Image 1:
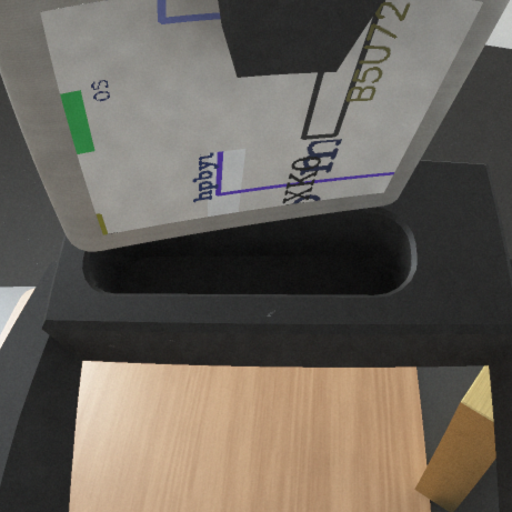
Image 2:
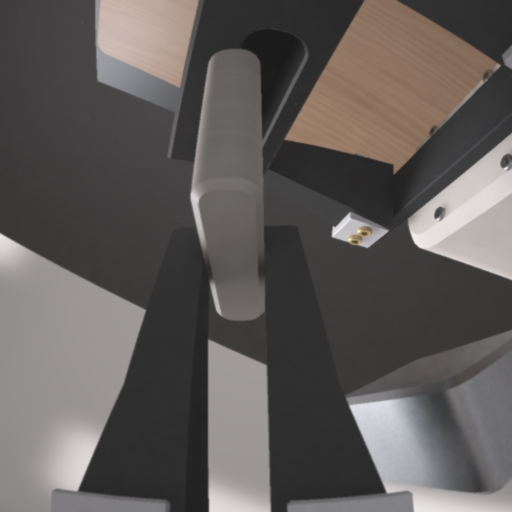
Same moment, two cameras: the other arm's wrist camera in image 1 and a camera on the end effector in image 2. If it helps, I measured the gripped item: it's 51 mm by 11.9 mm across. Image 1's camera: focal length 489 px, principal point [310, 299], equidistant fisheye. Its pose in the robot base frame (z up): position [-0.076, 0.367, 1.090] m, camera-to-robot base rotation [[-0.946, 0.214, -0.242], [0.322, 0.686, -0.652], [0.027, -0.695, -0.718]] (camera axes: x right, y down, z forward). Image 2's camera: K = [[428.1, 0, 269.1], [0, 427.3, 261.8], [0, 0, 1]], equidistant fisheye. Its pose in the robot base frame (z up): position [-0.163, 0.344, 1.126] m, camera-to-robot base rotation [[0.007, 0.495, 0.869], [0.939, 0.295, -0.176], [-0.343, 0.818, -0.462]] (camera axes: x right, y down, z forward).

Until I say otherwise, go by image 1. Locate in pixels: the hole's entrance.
[242, 248]
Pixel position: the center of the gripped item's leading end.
[239, 196]
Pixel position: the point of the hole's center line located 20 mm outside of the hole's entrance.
[224, 169]
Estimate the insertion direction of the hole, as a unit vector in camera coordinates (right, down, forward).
[0.00, 0.42, 0.91]
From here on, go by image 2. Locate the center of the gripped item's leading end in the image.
[238, 130]
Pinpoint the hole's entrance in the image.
[251, 105]
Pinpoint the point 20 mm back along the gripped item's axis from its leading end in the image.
[236, 185]
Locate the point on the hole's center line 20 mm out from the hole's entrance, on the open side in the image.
[246, 163]
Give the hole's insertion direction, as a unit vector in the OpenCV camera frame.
[0.03, -0.93, 0.37]
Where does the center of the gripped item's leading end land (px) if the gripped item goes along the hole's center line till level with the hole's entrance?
[241, 102]
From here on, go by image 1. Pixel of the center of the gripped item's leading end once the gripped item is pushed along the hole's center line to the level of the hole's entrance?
[246, 233]
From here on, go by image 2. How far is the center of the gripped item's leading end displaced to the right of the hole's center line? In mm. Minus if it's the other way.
-3
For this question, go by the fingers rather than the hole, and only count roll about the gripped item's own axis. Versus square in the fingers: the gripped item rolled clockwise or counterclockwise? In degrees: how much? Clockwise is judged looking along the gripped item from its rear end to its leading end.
0.0°
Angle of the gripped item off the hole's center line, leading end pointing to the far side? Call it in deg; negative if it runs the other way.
10.5
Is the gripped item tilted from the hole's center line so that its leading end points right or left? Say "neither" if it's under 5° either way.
neither
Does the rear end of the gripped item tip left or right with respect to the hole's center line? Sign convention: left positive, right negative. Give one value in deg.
-2.4
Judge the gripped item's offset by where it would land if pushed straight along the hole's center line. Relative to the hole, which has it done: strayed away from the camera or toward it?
toward
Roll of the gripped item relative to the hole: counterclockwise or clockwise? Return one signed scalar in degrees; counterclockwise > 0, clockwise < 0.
16.9
